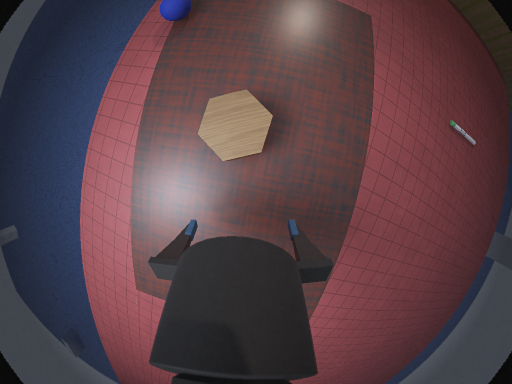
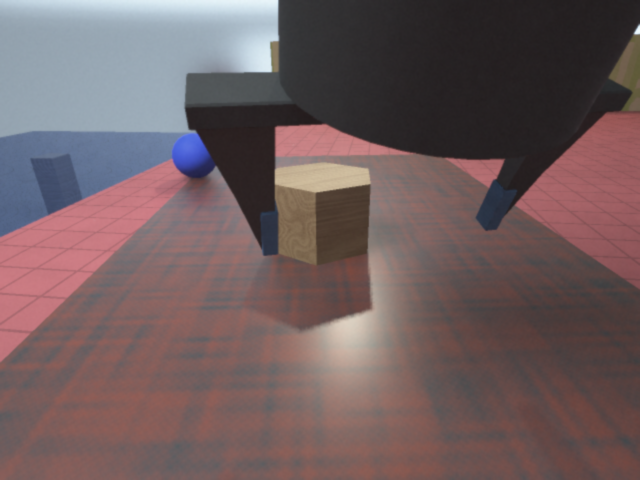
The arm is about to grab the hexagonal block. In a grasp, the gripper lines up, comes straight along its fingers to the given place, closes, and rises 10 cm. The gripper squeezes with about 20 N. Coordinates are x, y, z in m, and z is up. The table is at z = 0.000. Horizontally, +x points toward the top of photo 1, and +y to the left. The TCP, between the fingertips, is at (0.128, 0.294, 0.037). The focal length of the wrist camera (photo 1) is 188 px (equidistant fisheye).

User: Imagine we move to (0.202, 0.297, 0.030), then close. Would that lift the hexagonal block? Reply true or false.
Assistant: true
